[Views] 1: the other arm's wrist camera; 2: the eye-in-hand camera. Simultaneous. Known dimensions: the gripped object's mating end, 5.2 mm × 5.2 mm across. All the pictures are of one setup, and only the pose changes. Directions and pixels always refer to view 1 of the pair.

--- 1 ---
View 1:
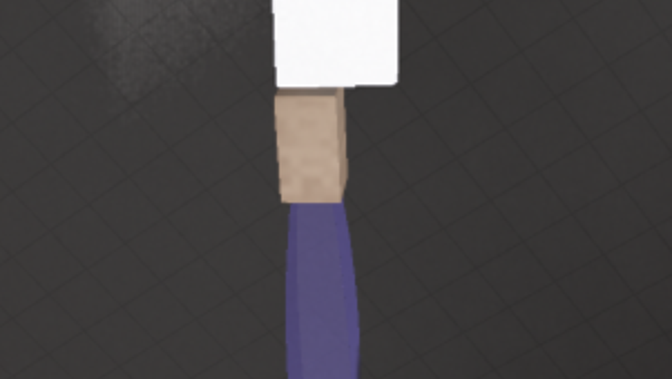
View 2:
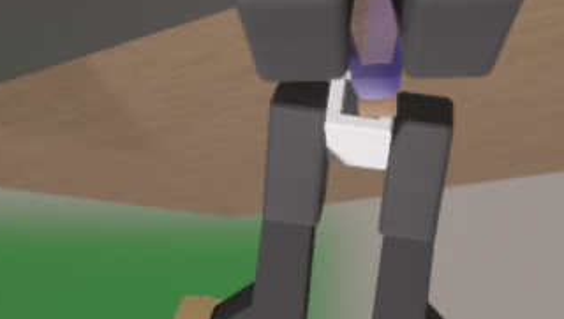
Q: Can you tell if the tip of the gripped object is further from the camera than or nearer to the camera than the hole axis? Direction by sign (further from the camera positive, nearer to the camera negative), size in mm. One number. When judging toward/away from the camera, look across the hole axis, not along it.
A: -0.6
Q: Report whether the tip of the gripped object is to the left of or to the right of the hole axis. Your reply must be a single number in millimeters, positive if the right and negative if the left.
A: -2.2
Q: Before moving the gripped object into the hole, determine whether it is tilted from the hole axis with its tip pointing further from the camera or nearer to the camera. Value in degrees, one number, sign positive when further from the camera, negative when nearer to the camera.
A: +3.8
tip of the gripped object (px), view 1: (309, 84)
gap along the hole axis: 1.7 mm

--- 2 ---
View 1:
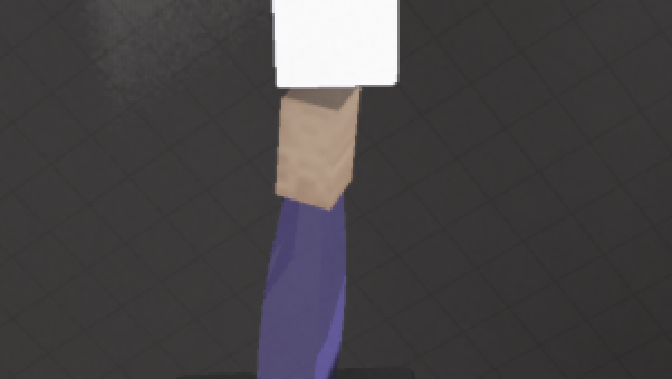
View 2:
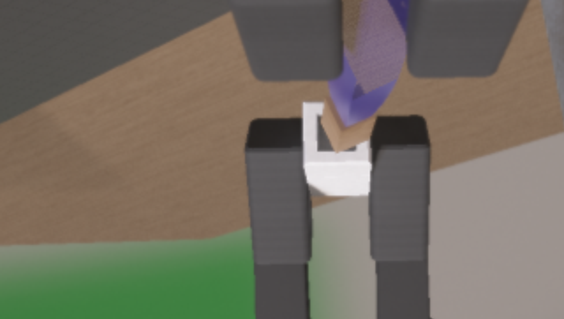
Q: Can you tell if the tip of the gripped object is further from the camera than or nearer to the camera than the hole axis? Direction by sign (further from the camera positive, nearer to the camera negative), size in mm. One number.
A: -0.6
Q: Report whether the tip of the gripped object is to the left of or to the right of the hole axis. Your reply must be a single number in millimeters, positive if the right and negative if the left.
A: -1.2
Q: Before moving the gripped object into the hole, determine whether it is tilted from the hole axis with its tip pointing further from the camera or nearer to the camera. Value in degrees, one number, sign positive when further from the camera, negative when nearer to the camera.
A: -3.5
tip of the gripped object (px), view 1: (321, 90)
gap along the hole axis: 2.4 mm

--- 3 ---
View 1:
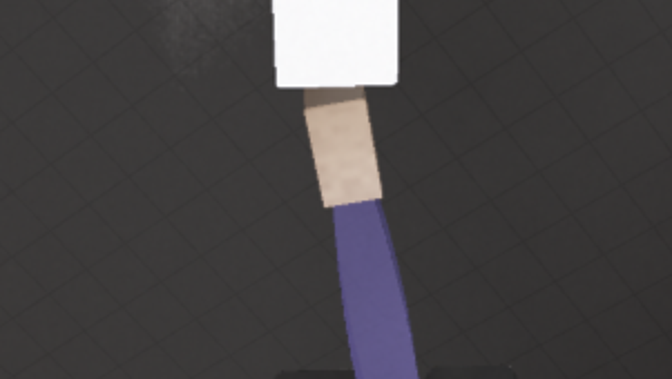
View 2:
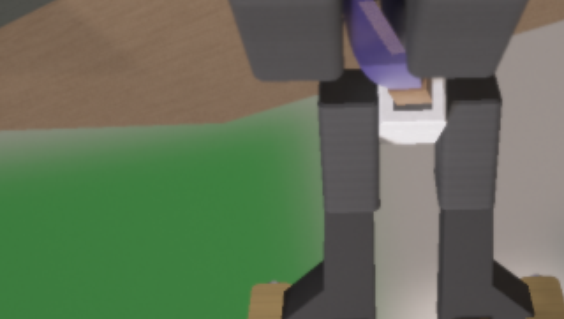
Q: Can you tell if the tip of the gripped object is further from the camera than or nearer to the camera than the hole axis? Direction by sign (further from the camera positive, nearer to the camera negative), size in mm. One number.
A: +0.2
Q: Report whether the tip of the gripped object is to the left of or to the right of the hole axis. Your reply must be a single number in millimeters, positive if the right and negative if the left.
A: -0.2
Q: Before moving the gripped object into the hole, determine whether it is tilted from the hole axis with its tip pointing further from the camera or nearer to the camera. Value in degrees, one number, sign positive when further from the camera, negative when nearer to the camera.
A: -1.2
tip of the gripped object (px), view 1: (333, 90)
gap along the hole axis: 2.7 mm

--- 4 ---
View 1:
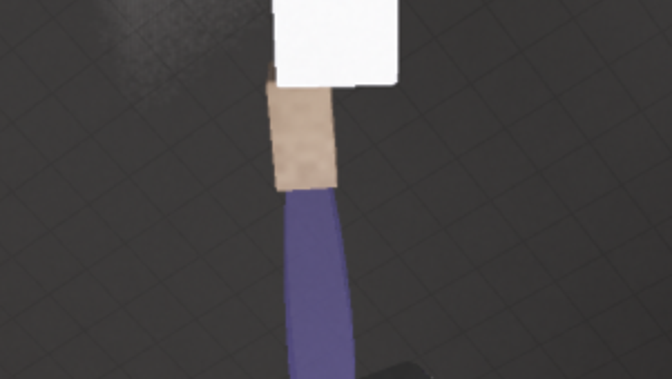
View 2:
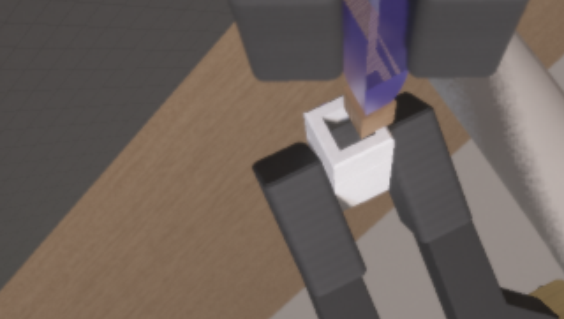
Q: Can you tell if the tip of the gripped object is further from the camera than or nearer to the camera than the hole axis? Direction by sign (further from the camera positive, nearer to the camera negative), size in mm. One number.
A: -0.2
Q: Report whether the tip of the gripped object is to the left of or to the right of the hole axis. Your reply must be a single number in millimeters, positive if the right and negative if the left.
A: -3.1
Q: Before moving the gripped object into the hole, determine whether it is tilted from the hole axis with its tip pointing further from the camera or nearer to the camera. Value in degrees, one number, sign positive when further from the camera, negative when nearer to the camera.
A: +5.5
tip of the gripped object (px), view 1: (298, 69)
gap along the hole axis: 0.5 mm
